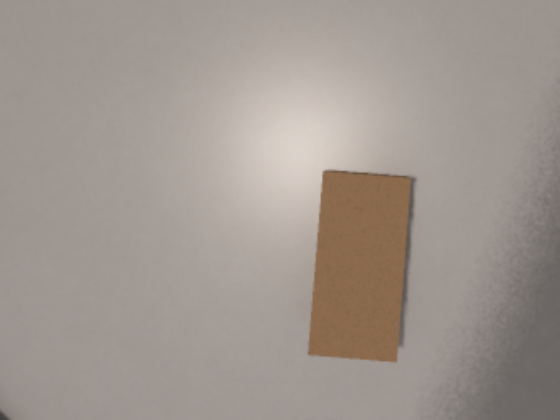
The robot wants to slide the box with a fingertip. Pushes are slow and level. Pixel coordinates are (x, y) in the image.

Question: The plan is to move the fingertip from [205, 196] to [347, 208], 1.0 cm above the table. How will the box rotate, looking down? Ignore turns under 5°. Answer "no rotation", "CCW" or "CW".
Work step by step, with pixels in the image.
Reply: In the image, it goes mostly right.
The center of mass is at [360, 260].
The push's line passes above the center of mass.
Pushing right, above the center of mass, turns it clockwise.
Answer: CW
